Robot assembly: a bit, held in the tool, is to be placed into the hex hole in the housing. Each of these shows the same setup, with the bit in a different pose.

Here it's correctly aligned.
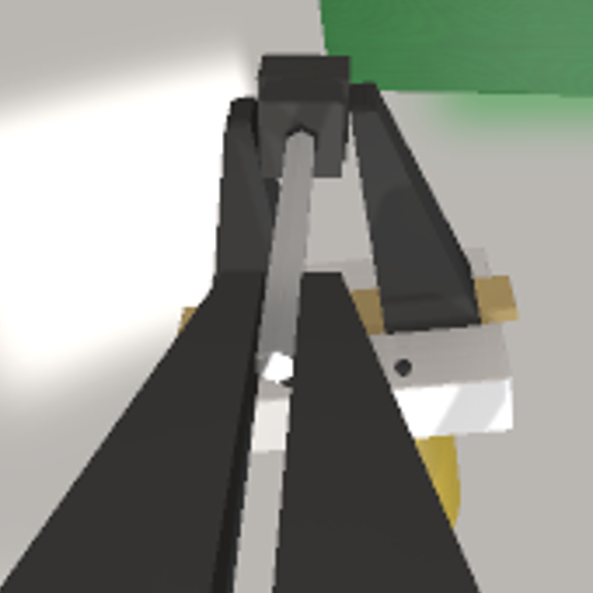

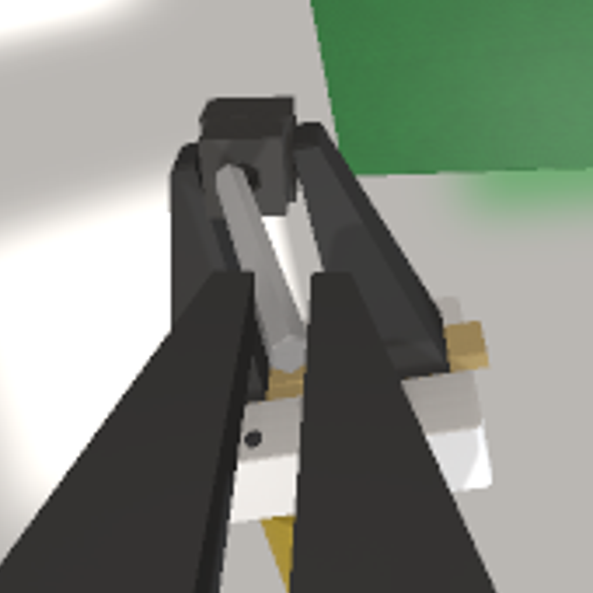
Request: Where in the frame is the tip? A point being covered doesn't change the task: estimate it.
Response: (229, 177)

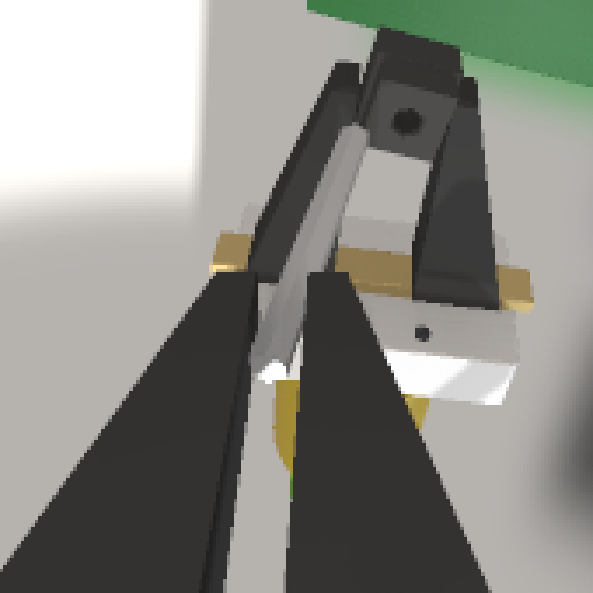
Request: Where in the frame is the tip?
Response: (355, 135)

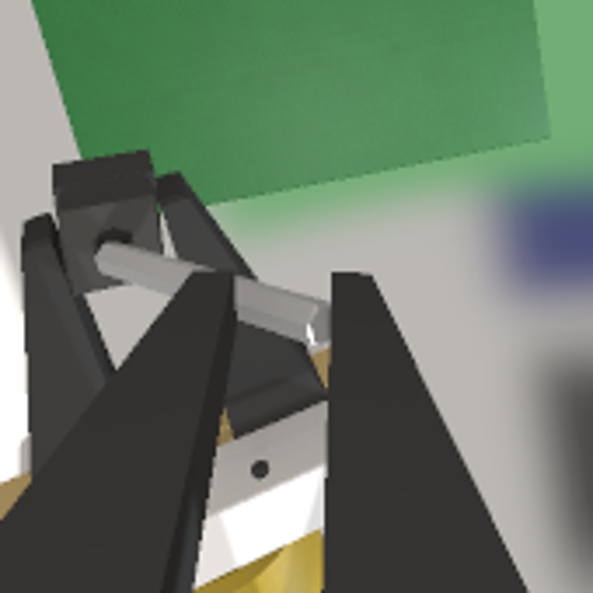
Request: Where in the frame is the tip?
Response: (108, 257)

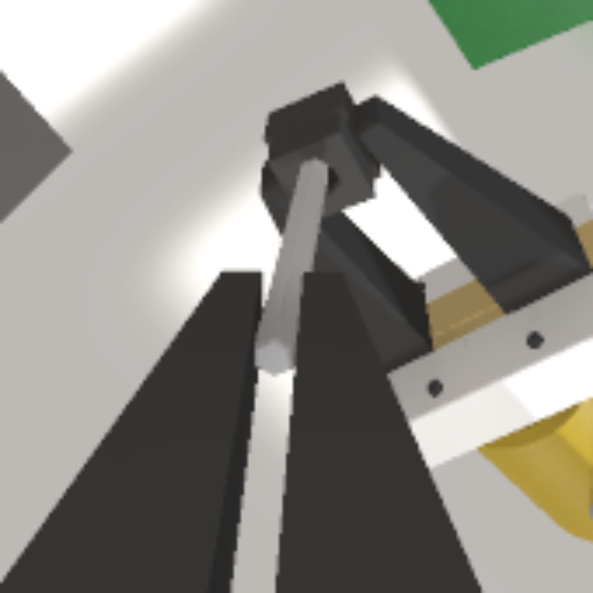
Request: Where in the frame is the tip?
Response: (315, 170)

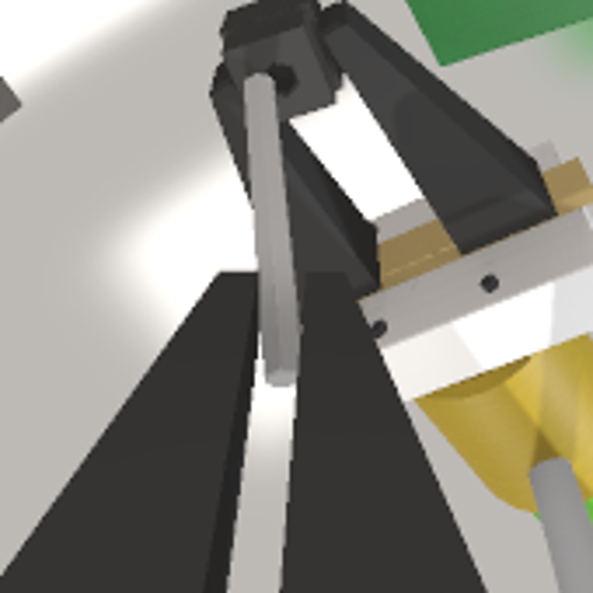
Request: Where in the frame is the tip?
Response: (259, 83)
